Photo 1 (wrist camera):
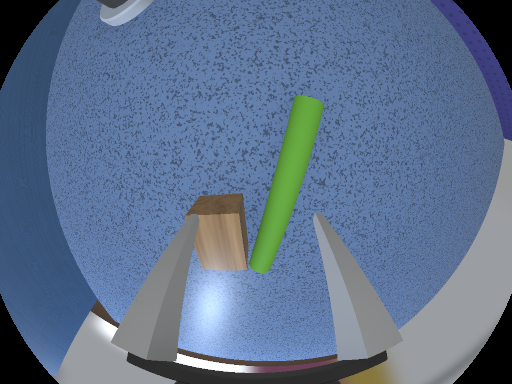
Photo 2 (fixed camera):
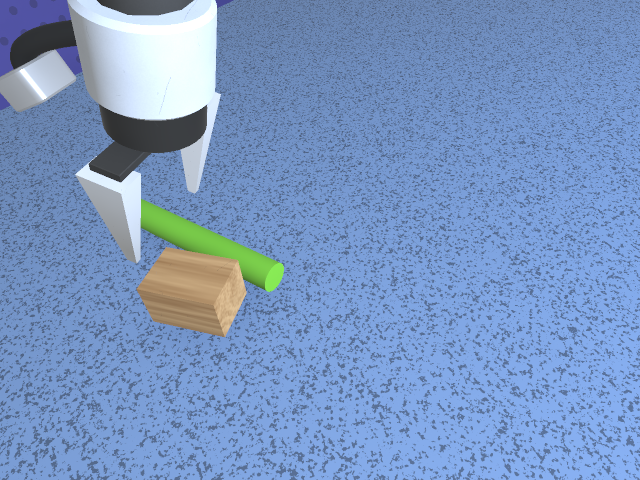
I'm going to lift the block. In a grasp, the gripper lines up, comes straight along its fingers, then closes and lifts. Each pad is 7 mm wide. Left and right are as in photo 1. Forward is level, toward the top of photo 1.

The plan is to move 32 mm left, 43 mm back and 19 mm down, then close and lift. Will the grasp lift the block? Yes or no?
Yes
